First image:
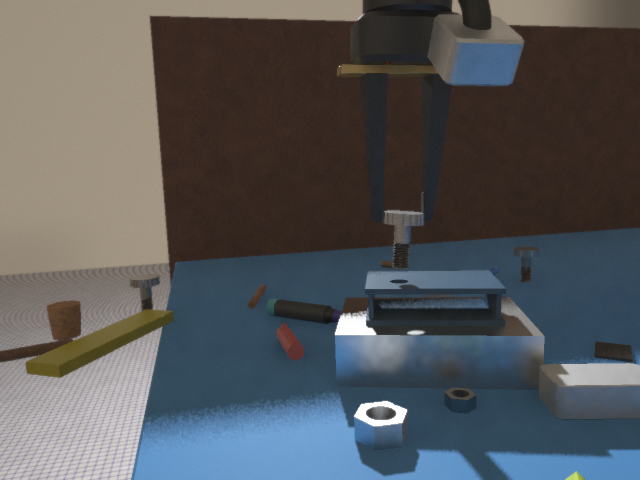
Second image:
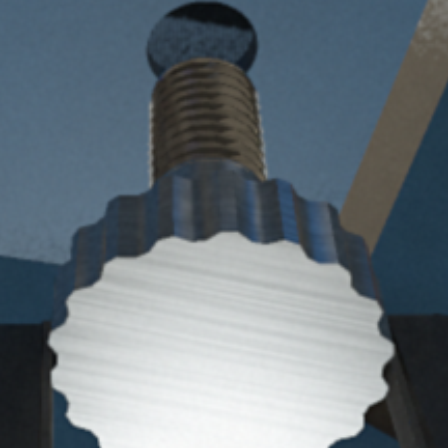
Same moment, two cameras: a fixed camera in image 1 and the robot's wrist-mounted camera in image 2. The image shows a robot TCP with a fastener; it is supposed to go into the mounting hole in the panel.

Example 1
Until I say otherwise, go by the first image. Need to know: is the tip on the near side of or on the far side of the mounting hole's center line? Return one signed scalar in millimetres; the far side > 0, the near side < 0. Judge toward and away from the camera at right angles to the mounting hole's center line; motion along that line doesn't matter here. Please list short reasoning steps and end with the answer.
The first image: tip at (400, 267), mounting hole at (399, 281)
The second image: tip at (203, 99), mounting hole at (202, 48)
Let g be the gap along the axis, d the offset away from the first image's camera, and s the offset to the right in the first image
s ≈ 0.9 mm
In the first image it looks 9.8 mm out along the axis: 0.97 g + 0.22 d = 9.8
In the second image it looks 5.4 mm out along the axis: 0.55 g + 0.75 d - 0.37 s = 5.4
Solving: g = 10.0 mm, d = 0.3 mm
So: 0.3
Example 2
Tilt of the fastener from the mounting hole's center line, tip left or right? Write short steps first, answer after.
Tip at (400, 267)
30 mm back along its center line: (402, 225)
If it were straight, that would be at (399, 225)
The difference has a component of 3.2 px right
At about 1.43 px/mm, that's 3.2 / 1.43 = 2.2 mm
Its rear end leans asin(2.2 / 30) = 4° that way, so its tip points left
So: Left
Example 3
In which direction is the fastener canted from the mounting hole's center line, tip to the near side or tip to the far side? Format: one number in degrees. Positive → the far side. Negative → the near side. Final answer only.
-1
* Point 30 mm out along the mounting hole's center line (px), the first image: (398, 239)
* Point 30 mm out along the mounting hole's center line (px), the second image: (236, 215)
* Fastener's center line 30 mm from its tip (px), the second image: (214, 287)
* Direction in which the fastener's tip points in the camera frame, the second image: [0.04, -0.51, 0.86]
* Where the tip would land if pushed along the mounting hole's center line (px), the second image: (194, 50)
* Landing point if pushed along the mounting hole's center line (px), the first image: (400, 281)
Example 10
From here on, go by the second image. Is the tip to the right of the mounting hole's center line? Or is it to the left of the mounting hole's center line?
Left
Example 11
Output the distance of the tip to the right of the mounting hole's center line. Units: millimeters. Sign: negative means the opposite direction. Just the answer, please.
-1.0
